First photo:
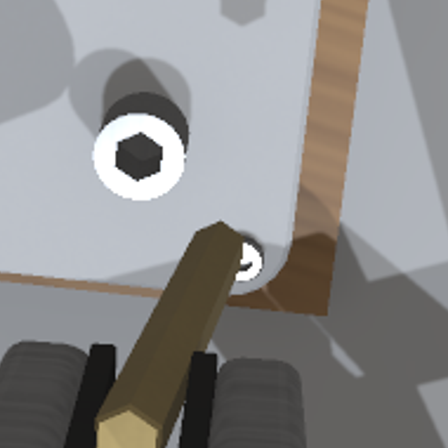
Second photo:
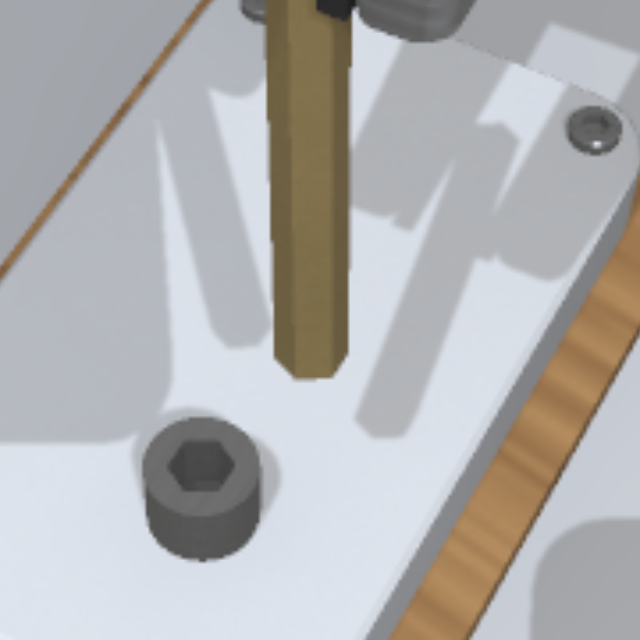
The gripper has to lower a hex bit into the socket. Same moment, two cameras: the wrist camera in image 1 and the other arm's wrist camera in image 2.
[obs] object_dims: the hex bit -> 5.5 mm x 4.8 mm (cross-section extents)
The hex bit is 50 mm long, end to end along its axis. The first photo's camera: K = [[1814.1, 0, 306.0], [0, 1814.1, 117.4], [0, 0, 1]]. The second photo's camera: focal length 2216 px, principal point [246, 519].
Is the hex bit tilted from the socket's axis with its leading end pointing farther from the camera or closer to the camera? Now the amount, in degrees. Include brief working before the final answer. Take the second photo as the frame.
Leading end at [311, 358]
30 mm back along its center line: [308, 37]
If it were straight, that would be at [321, 84]
The difference has a component of 50.3 px farther from the camera
At about 11.86 px/mm, that's 50.3 / 11.86 = 4.2 mm
Its back end leans asin(4.2 / 30) = 8° that way, so its leading end points closer to the camera
So: Closer, 8 degrees

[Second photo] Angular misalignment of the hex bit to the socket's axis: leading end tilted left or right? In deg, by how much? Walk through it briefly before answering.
Leading end at [311, 358]
30 mm back along its center line: [308, 37]
If it were straight, that would be at [321, 84]
The difference has a component of 11.5 px left
At about 15.86 px/mm, that's 11.5 / 15.86 = 0.7 mm
Its back end leans asin(0.7 / 30) = 1° that way, so its leading end points right
So: Right, 1 degree

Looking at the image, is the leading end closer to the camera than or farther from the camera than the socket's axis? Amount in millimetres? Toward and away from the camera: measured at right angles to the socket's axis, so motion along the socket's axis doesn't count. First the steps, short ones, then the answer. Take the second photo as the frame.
The second photo: leading end at [311, 358], socket at [201, 465]
The first photo: leading end at [219, 246], socket at [139, 157]
Let g be the gap along the axis, d the offset away from the second photo's camera, and s the offset to the right in the second photo
s ≈ 8.7 mm
In the second photo it looks 7.6 mm out along the axis: 0.53 g + 0.84 d - 0.04 s = 7.6
In the first photo it looks 6.4 mm out along the axis: 0.35 g - 0.74 d - 0.58 s = 6.4
Solving: g = 22.6 mm, d = -4.8 mm
So: Closer, 4.8 mm

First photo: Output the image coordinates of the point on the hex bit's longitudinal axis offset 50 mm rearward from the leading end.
[127, 440]

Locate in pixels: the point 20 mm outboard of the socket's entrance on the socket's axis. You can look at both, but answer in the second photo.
[195, 326]

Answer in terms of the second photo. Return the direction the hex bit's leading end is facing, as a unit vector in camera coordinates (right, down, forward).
[0.03, 0.63, 0.78]

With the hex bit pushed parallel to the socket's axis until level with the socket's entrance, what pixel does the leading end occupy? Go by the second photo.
[306, 513]

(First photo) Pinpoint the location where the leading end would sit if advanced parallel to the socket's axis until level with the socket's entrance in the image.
[229, 166]

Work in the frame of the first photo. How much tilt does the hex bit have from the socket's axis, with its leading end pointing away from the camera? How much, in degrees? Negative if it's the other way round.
6
